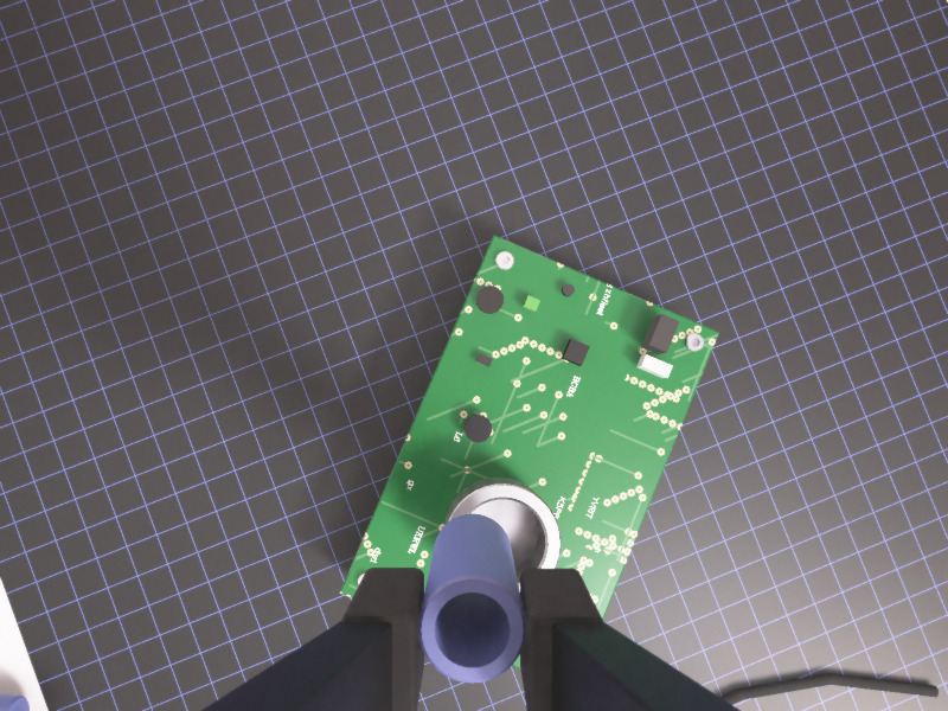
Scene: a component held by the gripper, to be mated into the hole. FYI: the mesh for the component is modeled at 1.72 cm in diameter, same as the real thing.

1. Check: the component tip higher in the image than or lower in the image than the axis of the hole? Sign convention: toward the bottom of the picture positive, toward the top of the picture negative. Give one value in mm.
-0.7
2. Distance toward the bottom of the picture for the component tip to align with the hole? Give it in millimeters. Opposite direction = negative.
0.7
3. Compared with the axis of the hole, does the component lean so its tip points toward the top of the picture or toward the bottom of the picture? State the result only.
up
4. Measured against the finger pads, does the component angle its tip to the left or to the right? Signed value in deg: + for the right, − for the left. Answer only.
0
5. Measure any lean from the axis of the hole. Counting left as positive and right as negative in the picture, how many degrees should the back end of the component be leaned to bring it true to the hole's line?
-2°
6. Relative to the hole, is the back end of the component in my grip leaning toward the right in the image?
No
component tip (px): [472, 552]
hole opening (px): [502, 543]
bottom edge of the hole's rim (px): [502, 586]
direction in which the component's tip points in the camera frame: [0.00, 0.00, 1.00]
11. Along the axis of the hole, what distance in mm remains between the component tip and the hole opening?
Can't tell exactly from nearly end-on: roughly 0 to 18 mm. A side view would help.
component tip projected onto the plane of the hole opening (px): [470, 540]
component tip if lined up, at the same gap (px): [507, 555]
